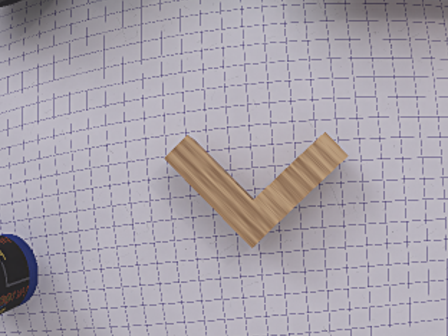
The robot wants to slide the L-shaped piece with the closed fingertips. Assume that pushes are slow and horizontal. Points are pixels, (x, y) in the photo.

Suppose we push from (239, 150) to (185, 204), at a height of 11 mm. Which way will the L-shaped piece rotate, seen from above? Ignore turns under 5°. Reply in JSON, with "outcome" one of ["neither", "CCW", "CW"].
{"outcome": "CCW"}
